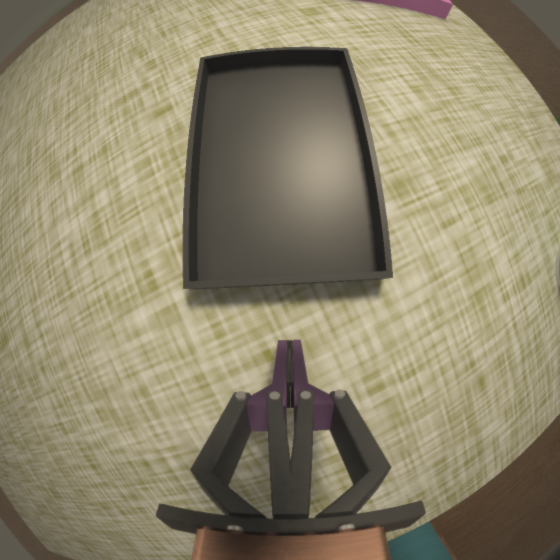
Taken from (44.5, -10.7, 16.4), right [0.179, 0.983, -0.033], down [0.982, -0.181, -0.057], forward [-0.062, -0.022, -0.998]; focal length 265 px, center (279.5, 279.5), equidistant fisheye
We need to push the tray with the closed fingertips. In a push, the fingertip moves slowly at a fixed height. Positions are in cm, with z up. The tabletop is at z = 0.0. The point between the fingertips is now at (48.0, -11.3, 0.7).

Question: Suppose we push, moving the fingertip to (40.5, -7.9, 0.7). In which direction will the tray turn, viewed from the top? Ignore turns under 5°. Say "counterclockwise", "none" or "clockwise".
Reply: counterclockwise

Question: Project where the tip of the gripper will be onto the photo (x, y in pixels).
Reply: (322, 222)

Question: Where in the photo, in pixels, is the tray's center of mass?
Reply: (280, 144)
